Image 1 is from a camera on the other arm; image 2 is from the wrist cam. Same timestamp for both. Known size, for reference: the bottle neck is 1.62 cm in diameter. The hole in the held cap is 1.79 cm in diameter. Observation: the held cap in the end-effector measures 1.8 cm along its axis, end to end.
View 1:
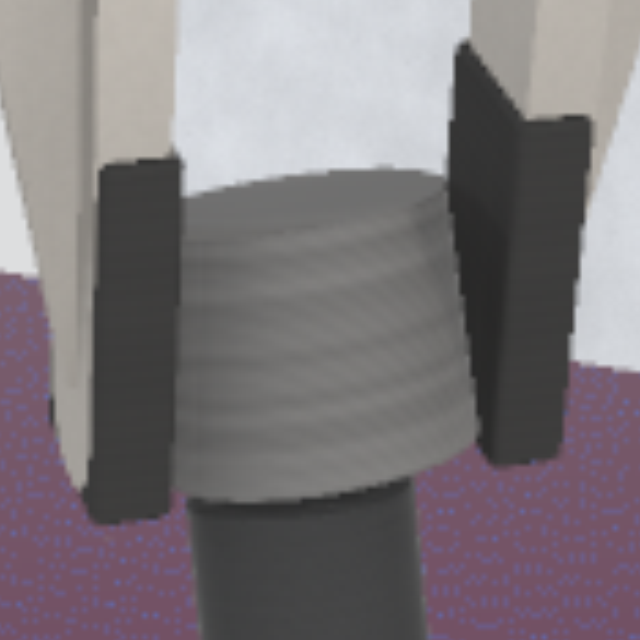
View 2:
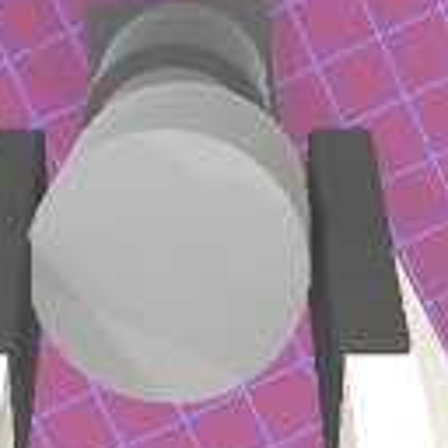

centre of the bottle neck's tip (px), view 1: (299, 485)
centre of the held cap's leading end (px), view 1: (322, 454)
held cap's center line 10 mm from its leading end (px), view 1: (303, 316)
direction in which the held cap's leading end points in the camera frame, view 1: [0.12, 0.99, 0.12]
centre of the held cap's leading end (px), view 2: (184, 203)
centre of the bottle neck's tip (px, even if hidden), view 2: (167, 188)
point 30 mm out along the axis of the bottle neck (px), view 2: (152, 293)
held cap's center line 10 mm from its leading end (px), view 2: (175, 237)
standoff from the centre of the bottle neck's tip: 2 mm
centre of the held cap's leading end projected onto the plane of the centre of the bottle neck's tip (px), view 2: (185, 197)
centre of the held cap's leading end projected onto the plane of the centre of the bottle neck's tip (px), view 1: (325, 483)

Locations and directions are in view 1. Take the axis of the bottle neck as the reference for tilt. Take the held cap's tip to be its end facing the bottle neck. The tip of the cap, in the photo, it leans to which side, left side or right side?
right

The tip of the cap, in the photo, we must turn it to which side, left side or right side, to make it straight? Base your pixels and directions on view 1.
left

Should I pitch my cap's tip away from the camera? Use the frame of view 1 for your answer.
No.

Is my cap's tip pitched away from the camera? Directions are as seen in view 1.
Yes.
